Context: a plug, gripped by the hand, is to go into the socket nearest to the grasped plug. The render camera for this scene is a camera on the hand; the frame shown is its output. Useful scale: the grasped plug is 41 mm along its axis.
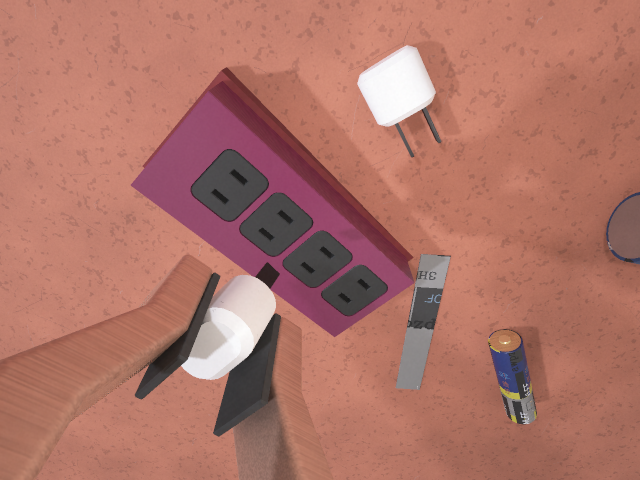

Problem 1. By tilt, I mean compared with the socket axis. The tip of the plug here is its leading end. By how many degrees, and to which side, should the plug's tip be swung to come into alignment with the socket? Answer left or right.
13.5 degrees, left
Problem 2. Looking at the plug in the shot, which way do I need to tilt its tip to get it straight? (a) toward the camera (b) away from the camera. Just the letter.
a
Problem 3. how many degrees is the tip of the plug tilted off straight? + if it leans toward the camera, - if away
-6.9°
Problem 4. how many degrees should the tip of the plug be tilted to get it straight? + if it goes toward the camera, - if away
+6.9°
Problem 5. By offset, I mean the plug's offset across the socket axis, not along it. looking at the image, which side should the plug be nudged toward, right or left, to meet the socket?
right
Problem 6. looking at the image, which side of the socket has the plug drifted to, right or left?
left
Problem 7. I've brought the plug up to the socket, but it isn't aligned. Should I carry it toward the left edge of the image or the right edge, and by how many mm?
The right edge, 1.0 mm
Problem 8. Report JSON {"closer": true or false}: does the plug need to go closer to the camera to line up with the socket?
{"closer": true}
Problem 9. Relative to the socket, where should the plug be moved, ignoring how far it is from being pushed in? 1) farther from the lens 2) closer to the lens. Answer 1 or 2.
2
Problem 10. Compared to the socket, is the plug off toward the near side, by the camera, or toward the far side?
Toward the far side, 1.9 mm.
